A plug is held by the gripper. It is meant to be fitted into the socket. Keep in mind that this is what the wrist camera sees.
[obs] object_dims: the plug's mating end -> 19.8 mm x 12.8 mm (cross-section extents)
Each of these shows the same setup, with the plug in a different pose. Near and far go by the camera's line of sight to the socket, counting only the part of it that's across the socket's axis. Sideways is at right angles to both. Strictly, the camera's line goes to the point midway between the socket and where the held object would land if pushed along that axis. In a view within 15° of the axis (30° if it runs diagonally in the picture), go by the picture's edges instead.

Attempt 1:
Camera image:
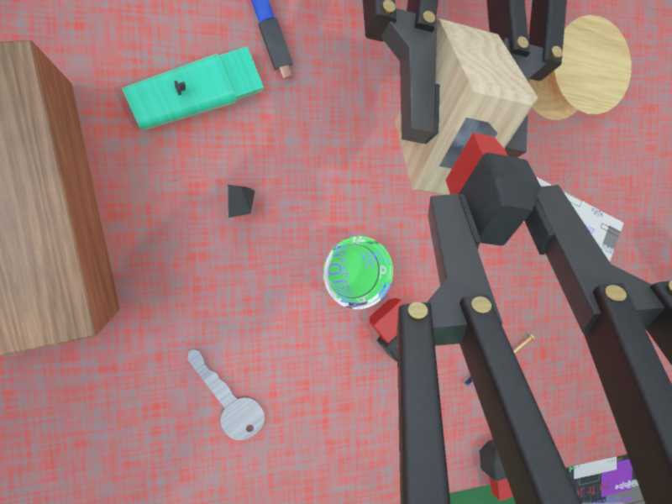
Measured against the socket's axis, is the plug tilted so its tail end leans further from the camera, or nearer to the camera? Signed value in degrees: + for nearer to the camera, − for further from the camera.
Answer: 0
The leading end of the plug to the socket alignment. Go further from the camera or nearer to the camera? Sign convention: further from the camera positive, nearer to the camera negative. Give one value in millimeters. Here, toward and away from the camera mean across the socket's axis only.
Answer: -0.3

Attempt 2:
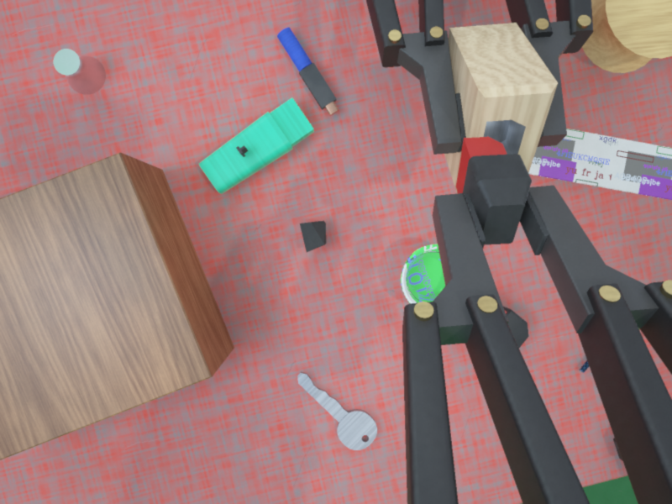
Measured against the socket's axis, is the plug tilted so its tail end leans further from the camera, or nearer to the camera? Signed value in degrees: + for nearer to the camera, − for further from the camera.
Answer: 2

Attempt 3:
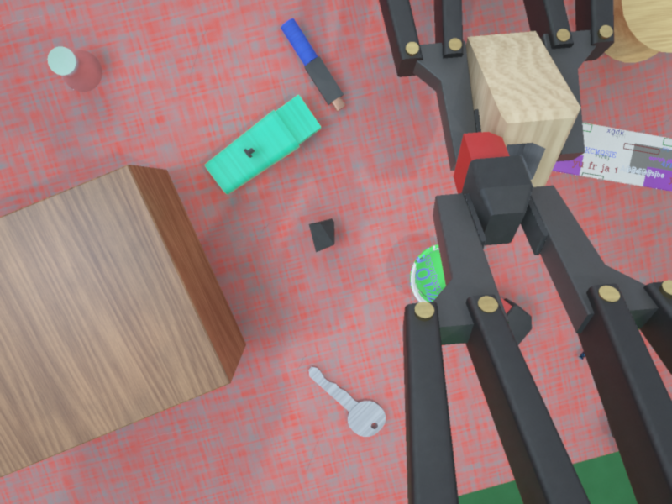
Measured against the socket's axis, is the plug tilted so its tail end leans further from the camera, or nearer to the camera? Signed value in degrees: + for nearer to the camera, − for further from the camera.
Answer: -2
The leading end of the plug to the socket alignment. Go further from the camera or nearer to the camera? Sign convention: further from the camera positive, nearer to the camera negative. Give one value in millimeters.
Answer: 14.2
